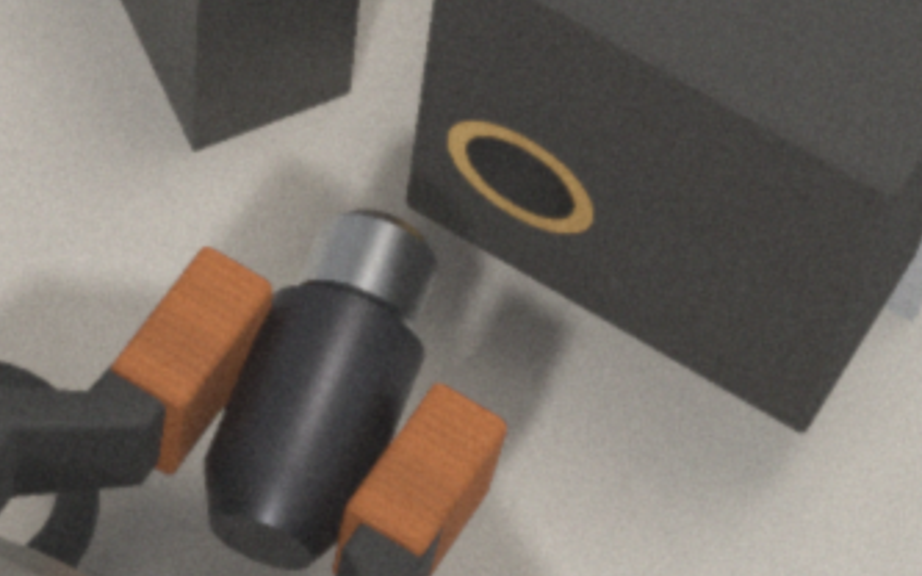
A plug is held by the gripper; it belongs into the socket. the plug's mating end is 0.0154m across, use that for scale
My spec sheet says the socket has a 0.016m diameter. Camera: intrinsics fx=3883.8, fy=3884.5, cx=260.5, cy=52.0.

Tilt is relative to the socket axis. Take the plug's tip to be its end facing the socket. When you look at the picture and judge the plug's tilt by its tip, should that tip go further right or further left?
The tip should go further right.
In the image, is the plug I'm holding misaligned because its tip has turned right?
No
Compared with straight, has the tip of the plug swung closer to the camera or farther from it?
farther
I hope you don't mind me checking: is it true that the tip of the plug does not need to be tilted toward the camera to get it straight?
No
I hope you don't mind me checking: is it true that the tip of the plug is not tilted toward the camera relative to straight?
Yes
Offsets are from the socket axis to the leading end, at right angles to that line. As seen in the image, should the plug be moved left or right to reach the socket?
Right
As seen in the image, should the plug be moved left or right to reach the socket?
Right
